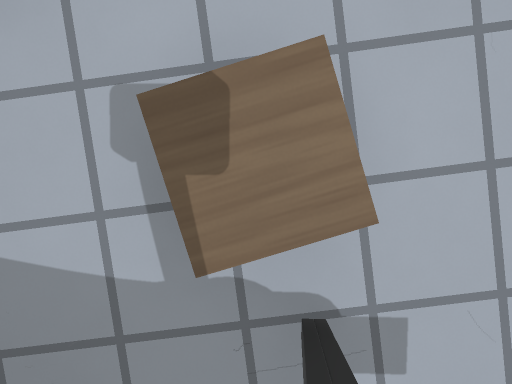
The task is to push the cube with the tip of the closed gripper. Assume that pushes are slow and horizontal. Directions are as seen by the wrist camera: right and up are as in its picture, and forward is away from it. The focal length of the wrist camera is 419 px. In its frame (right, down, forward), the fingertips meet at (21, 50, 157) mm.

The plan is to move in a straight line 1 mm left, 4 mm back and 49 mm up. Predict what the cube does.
It slides, and turns counterclockwise by about 10° (seen from above).

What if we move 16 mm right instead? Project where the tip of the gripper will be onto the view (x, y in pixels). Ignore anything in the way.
(356, 326)
